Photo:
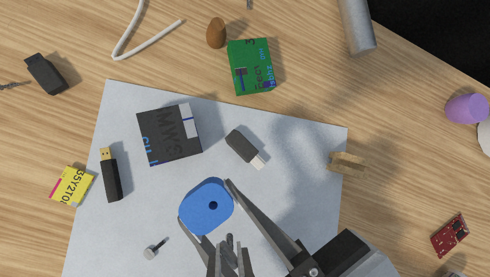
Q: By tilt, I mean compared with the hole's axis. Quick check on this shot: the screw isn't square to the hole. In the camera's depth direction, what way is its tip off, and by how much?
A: Away from the camera, 5°

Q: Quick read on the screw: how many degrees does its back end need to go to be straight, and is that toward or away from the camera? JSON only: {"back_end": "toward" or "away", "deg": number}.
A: {"back_end": "away", "deg": 5}

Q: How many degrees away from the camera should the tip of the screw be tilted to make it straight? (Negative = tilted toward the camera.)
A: -5°

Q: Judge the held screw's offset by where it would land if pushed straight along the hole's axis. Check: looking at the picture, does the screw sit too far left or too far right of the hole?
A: Too far right

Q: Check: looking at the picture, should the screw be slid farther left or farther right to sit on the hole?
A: Farther left

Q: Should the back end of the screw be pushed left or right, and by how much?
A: Right, 3°

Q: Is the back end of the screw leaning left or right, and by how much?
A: Left, 3°

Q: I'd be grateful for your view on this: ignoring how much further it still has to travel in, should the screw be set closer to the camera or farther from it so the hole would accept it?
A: closer
